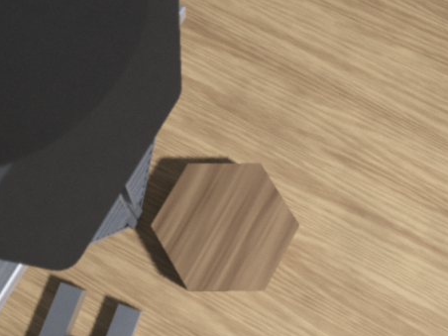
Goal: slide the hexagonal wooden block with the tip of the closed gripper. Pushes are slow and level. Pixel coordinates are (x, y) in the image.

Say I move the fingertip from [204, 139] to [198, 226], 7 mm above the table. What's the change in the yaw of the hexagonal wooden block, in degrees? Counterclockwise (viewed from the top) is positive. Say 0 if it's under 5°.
24
